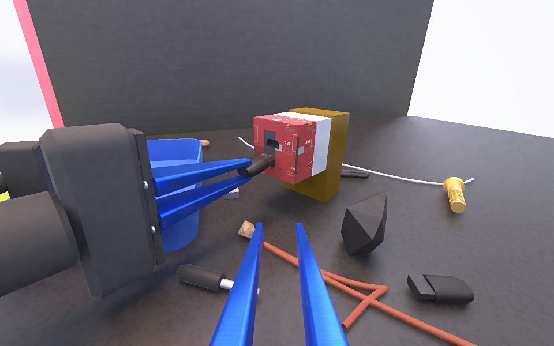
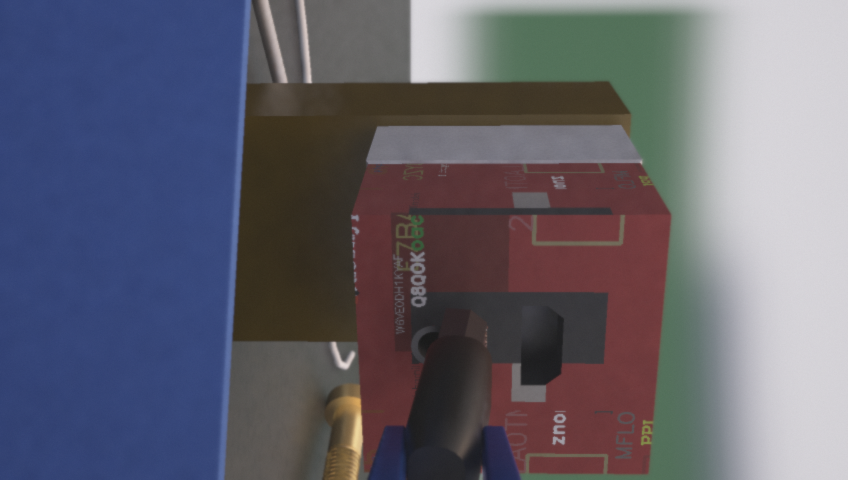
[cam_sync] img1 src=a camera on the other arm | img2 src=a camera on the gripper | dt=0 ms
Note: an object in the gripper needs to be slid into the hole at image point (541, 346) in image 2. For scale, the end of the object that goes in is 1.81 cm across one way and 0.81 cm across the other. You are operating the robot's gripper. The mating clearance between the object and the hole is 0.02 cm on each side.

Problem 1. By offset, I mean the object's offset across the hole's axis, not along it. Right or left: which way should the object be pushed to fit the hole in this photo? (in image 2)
It should be pushed to the right.
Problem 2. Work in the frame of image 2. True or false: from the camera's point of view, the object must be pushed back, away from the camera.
True
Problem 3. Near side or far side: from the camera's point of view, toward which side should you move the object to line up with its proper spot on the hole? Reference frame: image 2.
Far side
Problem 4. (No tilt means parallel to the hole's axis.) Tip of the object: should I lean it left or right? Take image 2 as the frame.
Left.
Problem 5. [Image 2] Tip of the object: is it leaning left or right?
Right.
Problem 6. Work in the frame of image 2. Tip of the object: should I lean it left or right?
Left.
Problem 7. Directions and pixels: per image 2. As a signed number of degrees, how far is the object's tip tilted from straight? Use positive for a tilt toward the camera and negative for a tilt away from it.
+5°
